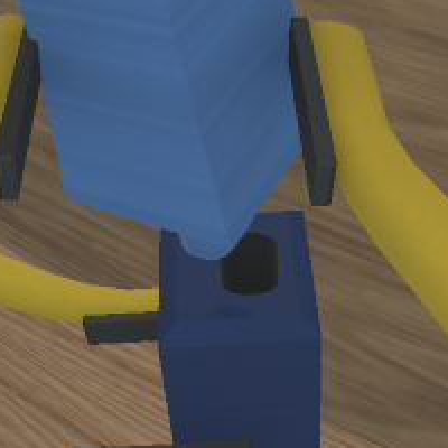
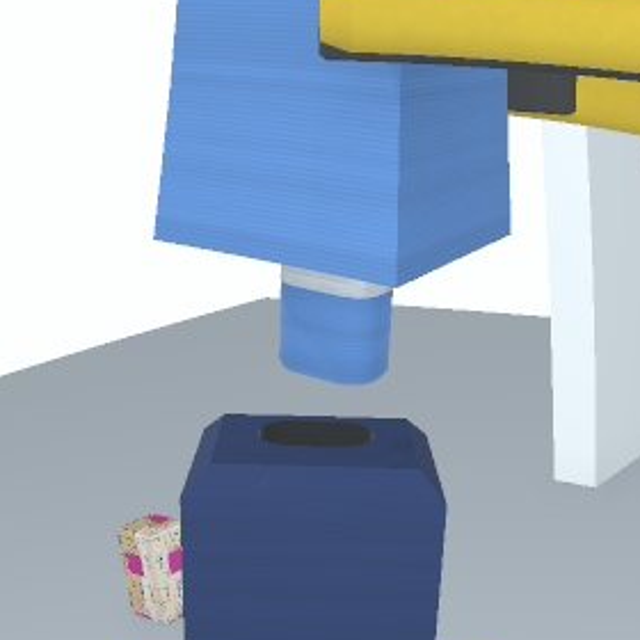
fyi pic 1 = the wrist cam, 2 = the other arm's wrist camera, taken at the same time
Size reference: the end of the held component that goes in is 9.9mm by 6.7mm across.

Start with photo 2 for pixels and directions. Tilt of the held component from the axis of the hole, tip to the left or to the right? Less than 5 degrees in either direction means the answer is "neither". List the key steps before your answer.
Tip at (333, 367)
20 mm back along its center line: (342, 150)
If it were straight, that would be at (340, 147)
The difference has a component of 1.3 px to the right
At about 11.69 px/mm, that's 1.3 / 11.69 = 0.1 mm
Its tail end leans asin(0.1 / 20) = 0° that way
Final answer: neither
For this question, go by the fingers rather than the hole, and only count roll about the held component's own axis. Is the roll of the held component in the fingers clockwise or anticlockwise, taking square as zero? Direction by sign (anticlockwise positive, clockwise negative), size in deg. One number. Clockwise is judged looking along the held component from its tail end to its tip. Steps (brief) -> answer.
Across its tip, its midline runs from (290, 355) to (378, 379)
Square in the fingers, that would run from (281, 365) to (385, 368)
So it's rolled about 32° clockwise
Final answer: -32
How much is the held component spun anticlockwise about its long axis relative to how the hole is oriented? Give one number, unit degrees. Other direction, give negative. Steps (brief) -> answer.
Across its tip, its midline runs from (290, 355) to (378, 379)
Matched to the hole, that would run from (281, 365) to (385, 368)
So it's rolled about 32° clockwise
Final answer: -32
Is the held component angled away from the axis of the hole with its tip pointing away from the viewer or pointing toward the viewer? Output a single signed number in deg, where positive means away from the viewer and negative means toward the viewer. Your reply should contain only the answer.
+7
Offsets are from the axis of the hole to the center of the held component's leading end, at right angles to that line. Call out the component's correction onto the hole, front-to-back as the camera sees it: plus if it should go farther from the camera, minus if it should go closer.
+3.5 mm
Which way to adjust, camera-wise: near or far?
Far.
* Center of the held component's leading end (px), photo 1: (218, 231)
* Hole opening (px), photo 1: (249, 263)
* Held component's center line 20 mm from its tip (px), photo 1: (185, 106)
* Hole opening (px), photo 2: (316, 433)
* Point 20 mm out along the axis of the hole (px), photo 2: (322, 226)
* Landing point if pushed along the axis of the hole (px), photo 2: (330, 445)
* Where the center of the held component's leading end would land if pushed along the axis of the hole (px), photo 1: (222, 272)
